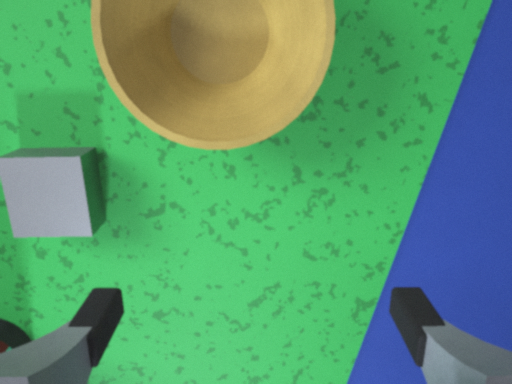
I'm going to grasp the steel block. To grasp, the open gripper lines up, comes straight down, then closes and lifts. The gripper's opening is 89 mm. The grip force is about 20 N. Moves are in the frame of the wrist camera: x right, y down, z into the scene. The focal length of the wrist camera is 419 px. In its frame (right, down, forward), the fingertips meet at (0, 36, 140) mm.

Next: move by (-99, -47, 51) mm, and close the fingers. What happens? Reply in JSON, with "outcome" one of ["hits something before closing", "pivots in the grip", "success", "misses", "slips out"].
{"outcome": "misses"}

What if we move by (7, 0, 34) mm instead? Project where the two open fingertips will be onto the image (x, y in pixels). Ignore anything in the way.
(165, 279) and (379, 279)

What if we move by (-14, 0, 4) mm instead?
(87, 298) and (346, 297)
